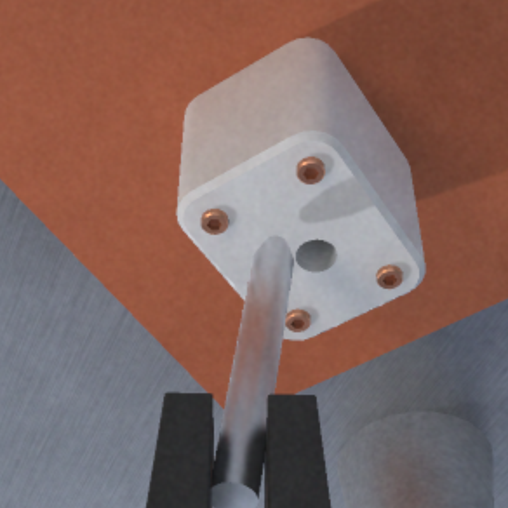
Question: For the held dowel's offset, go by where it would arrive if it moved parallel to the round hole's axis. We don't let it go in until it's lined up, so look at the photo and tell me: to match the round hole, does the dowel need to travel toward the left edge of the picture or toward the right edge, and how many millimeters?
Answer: Toward the right edge, 5.9 mm
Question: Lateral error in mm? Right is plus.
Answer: -5.9 mm
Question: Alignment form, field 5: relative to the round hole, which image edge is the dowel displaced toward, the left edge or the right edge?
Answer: Left edge
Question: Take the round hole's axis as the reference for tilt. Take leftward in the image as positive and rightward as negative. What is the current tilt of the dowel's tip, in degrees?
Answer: -7°
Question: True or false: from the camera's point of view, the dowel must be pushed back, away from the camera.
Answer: True
